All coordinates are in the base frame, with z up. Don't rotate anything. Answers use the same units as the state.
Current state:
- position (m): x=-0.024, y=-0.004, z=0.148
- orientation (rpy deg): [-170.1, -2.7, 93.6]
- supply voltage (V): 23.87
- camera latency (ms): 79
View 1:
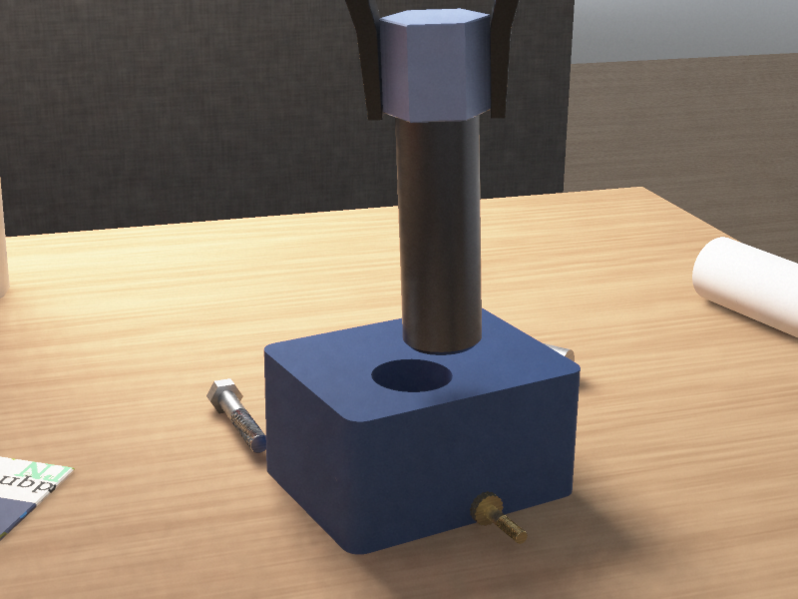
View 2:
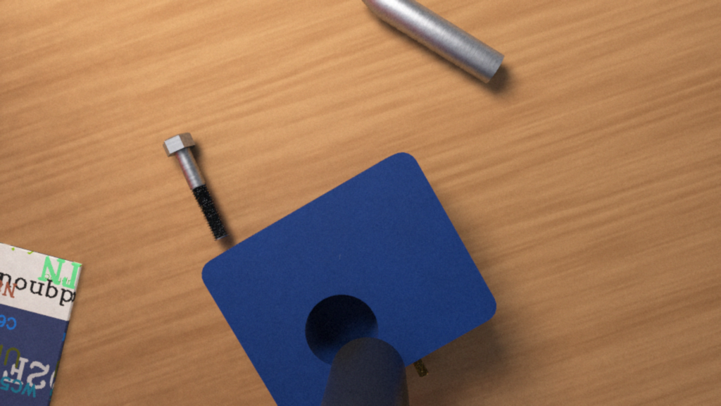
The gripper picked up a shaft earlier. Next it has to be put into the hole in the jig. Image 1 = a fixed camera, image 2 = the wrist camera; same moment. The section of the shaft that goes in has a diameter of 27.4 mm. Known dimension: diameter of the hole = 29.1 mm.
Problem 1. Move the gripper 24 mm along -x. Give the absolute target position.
x=-0.048, y=-0.004, z=0.148
